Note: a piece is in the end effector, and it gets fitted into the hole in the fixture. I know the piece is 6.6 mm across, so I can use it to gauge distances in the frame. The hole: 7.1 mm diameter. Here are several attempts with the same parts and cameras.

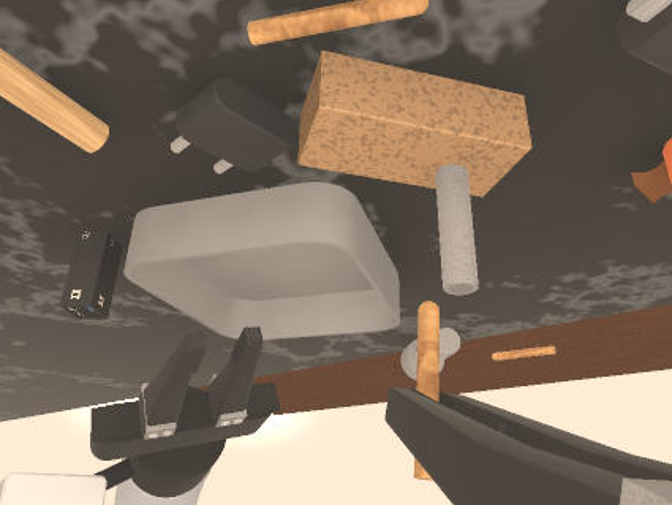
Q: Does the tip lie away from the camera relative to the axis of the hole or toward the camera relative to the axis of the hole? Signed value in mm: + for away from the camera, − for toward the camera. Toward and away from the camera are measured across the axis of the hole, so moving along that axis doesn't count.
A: +0.8

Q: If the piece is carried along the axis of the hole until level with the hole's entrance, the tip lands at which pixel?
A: (428, 291)

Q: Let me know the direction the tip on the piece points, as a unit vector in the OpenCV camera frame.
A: [0.09, -0.89, 0.44]

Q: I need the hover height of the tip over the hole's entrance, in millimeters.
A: 3.4 mm

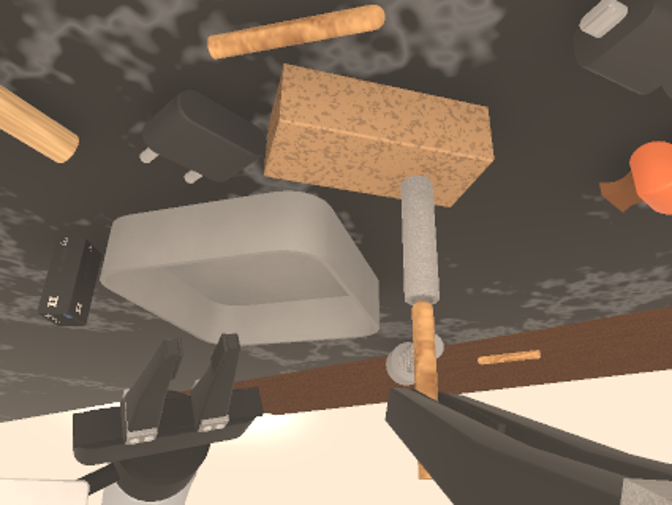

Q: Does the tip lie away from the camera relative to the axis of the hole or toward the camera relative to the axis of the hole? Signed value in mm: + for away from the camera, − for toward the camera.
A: 0.0

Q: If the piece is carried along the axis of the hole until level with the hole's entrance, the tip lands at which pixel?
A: (422, 300)

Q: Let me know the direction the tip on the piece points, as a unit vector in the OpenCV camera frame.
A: [0.02, -0.90, 0.44]

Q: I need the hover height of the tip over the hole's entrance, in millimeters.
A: 0.1 mm
